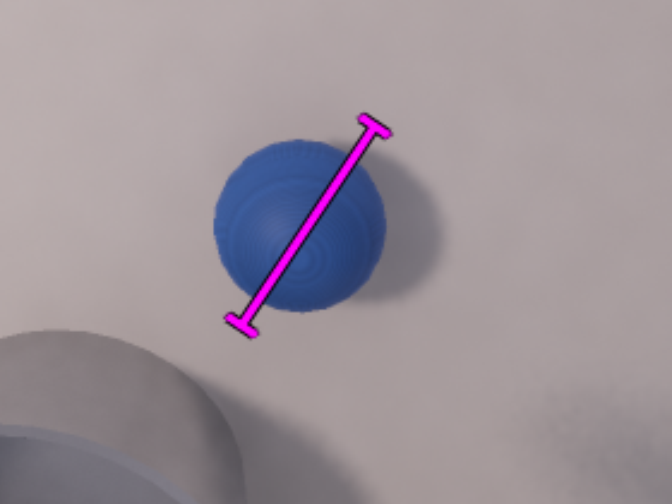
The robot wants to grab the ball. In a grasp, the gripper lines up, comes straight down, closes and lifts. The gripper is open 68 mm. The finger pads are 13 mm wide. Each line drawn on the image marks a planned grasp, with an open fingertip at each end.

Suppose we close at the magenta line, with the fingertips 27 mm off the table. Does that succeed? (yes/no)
yes
